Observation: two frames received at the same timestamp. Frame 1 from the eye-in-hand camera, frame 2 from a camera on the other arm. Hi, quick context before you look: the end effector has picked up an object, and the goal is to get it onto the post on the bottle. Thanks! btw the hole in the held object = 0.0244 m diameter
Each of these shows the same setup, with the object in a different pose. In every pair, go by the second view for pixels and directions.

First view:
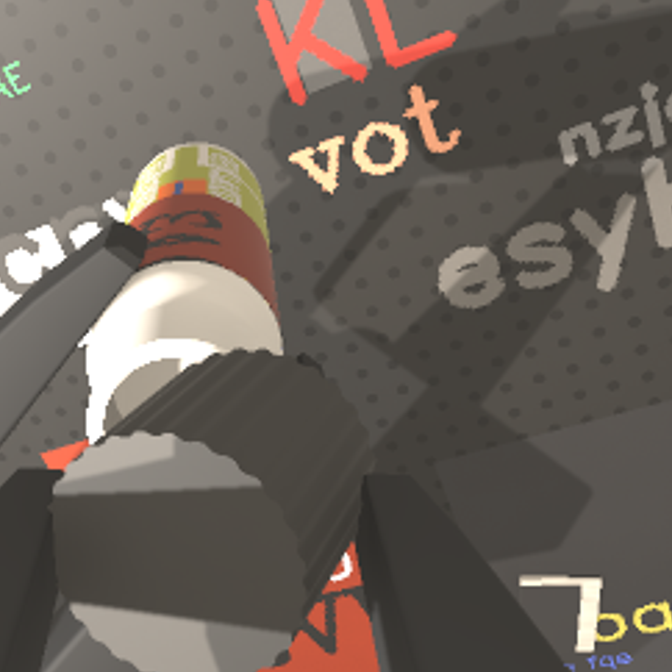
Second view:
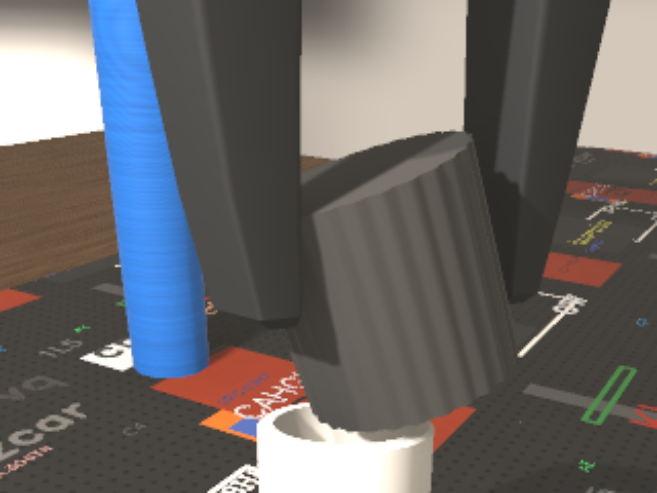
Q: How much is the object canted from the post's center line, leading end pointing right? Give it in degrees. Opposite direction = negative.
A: 18
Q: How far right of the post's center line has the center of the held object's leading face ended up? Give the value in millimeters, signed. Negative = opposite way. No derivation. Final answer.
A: 8.8
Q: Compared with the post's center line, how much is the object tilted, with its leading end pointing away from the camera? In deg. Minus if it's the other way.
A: 12
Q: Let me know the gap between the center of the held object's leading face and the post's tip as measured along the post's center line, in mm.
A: 5.4 mm

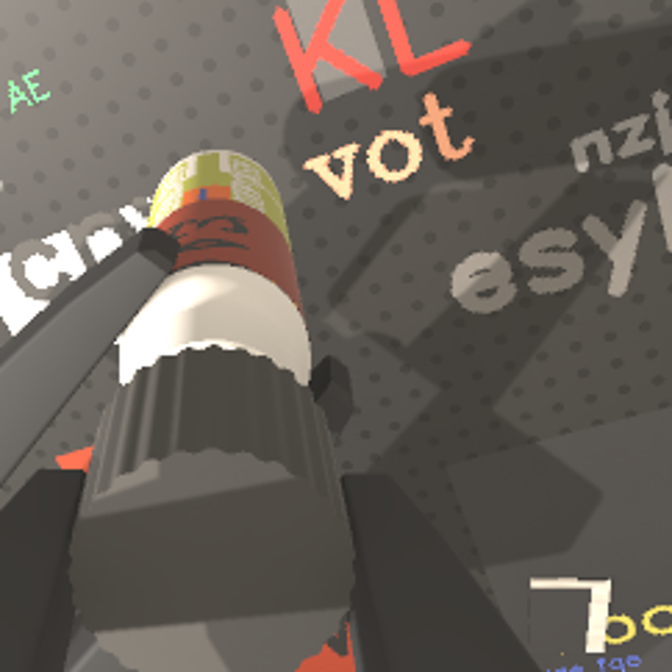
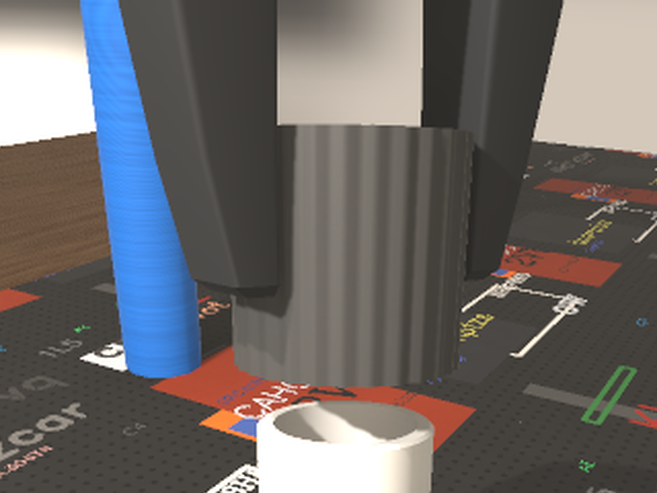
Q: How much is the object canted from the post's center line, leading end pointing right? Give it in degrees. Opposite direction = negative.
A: 0
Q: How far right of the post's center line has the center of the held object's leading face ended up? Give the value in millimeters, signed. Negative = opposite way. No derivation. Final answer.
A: 0.0
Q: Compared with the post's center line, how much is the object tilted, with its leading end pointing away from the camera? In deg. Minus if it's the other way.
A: 0
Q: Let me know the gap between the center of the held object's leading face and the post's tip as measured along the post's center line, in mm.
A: 8.2 mm

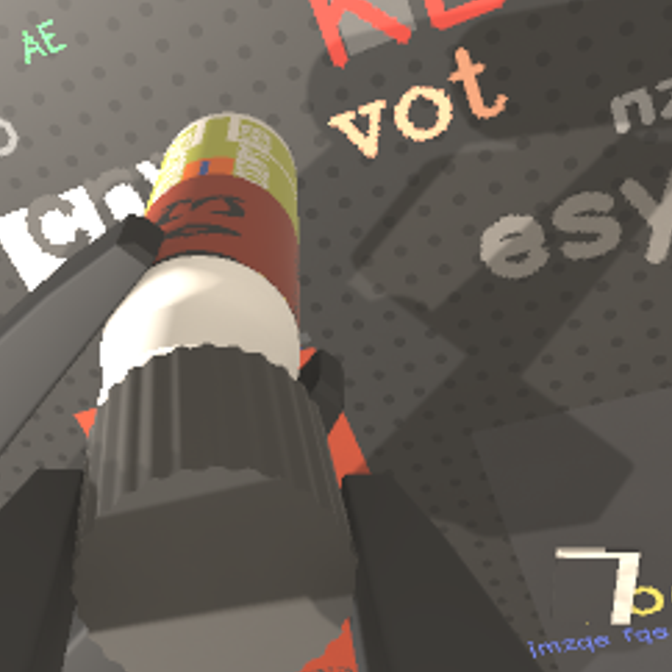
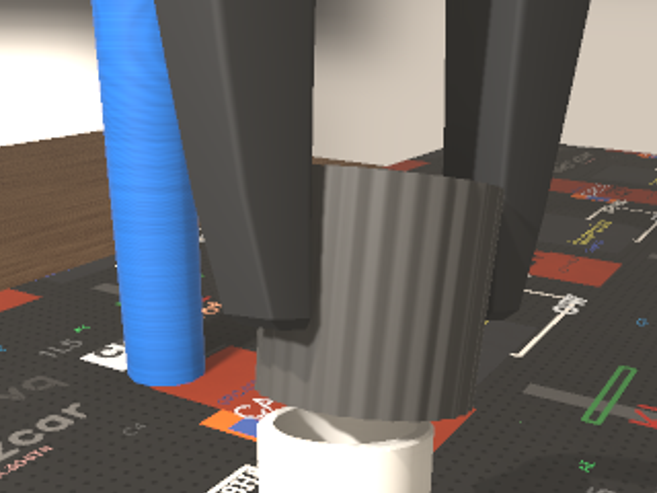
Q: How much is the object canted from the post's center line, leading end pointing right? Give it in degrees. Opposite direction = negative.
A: -5
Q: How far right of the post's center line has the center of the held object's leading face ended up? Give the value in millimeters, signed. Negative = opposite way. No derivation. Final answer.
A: 2.3
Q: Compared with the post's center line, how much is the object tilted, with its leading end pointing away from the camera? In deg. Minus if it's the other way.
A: -3
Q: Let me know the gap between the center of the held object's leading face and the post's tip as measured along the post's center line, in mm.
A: 3.4 mm

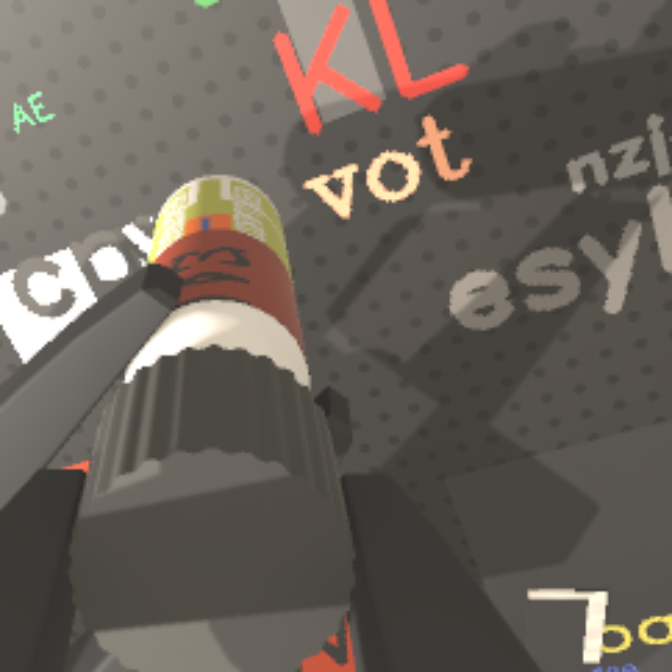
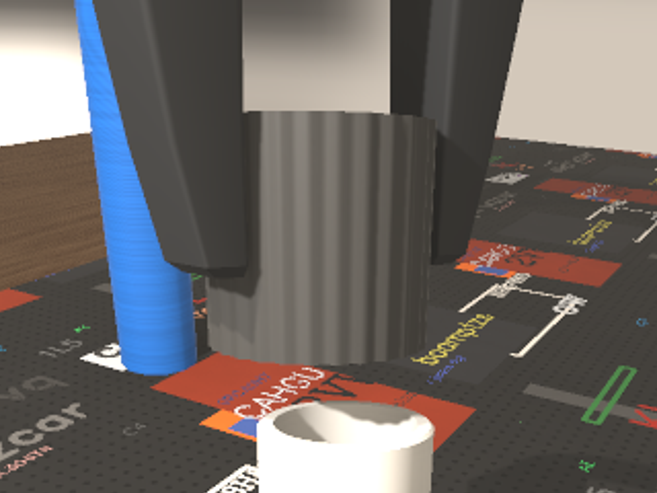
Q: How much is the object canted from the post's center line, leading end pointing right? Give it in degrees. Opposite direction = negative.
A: 0
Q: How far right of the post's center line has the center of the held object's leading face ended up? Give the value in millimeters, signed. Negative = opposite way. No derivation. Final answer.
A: -3.8
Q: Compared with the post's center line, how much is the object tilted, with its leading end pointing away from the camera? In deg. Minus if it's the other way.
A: 0
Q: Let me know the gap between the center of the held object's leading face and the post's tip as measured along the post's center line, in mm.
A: 9.7 mm
